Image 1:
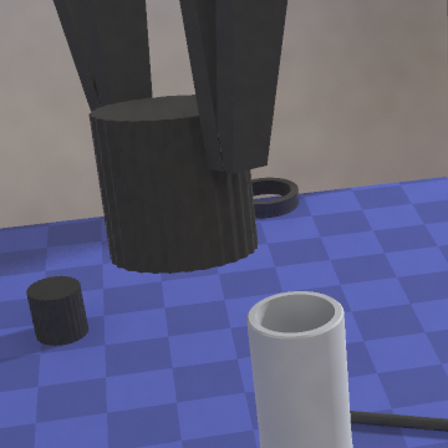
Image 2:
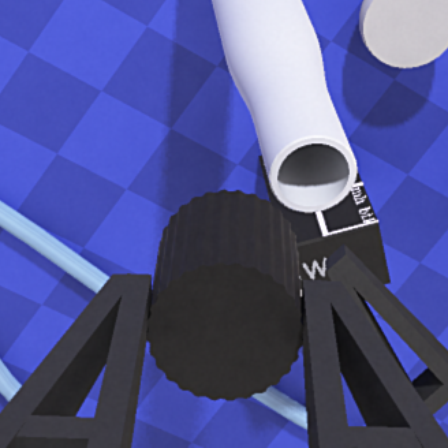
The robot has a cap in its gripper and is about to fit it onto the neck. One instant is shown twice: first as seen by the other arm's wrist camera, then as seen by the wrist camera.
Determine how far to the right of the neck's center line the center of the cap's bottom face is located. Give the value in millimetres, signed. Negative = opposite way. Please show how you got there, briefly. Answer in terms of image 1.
Leading end at [185, 251], neck at [295, 313]
Gap along the axis ≈ 7.1 mm
Pushed straight on, it lands at [192, 301]
Its miss has a component of 101.3 px to the left
Scale that way ≈ 7.99 px/mm
Offset = 101.3 / 7.99 = 12.7 mm
Final answer: -12.7
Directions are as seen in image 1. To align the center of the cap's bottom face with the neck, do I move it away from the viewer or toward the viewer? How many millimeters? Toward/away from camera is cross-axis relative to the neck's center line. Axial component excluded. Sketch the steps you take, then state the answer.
Image 1: leading end at [185, 251], neck at [295, 313]
Image 2: leading end at [228, 252], neck at [313, 175]
Let g be the gap along the axis, d the offset away from image 1's camera, and s the offset to the right in image 1
s ≈ -12.7 mm
In image 1 it looks 8.7 mm out along the axis: 0.88 g + 0.48 d + 0.02 s = 8.7
In image 2 it looks 5.9 mm out along the axis: 0.56 g - 0.68 d - 0.47 s = 5.9
Solving: g = 7.0 mm, d = 5.9 mm
Final answer: 5.9 mm toward
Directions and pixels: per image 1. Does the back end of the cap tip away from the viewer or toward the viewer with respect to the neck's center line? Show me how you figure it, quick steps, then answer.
If it were straight, the cap would be seen about 65° from end-on
It's seen about 74° from end-on
Its back end leans 74 - 65 = 9° away from the viewer, so its leading end points toward the viewer
Final answer: away
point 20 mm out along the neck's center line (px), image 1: [282, 161]
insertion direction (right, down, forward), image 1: [0.03, 0.85, 0.52]
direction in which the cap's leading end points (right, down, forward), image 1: [0.05, 0.93, 0.37]
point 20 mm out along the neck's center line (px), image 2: [343, 266]
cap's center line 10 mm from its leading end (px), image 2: [226, 295]
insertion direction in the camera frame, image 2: [-0.14, -0.36, 0.92]
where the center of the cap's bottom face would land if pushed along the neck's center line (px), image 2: [222, 221]
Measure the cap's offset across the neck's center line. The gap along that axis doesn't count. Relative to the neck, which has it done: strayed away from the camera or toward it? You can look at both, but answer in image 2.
away
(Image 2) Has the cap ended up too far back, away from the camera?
Yes
